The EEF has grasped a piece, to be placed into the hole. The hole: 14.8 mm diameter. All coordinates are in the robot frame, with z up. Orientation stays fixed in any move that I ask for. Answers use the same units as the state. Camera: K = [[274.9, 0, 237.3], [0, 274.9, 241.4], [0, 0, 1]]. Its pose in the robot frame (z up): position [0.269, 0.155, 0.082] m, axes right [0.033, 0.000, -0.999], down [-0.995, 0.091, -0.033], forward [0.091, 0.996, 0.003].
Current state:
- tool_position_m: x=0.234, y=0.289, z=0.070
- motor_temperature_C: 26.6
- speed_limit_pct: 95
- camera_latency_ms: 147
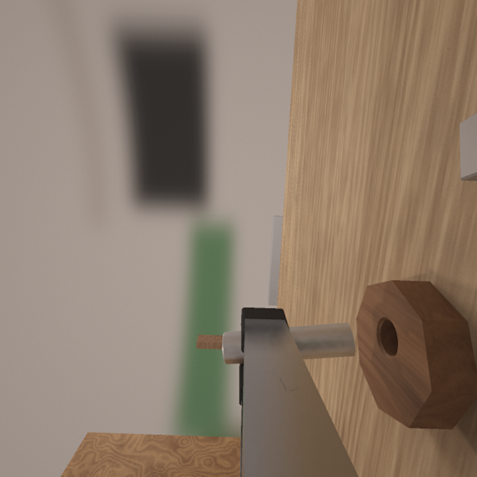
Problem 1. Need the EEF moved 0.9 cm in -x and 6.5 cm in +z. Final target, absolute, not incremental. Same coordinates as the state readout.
x=0.225, y=0.289, z=0.135

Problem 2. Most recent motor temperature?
26.6 C

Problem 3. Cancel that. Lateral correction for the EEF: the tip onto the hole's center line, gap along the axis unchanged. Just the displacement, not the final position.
x=0.002, y=-0.004, z=0.000
